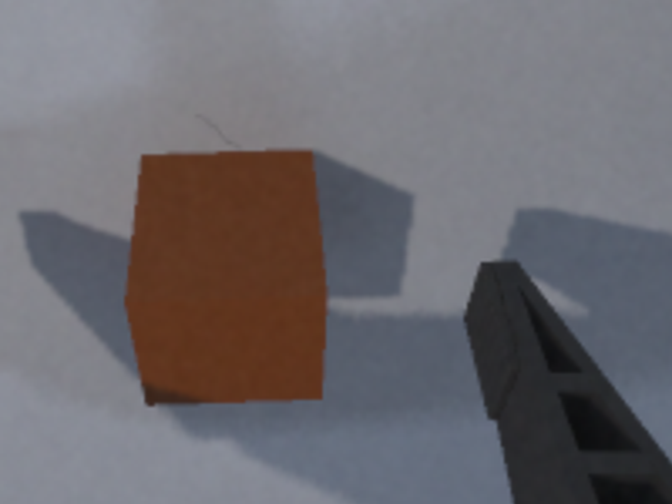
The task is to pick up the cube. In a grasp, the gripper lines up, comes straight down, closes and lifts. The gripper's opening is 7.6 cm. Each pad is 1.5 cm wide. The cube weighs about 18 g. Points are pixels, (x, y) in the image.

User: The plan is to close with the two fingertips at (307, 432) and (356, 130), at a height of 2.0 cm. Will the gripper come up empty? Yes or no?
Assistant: No
